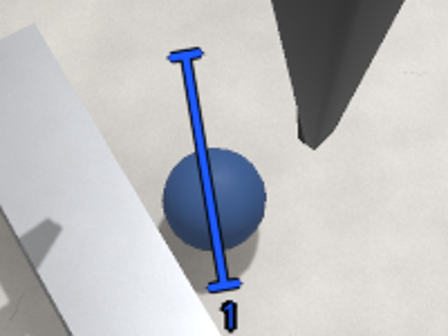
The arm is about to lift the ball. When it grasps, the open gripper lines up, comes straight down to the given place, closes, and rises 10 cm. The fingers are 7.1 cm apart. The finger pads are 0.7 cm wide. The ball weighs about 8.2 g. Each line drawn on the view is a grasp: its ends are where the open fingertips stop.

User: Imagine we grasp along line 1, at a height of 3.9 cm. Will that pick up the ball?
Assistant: No.
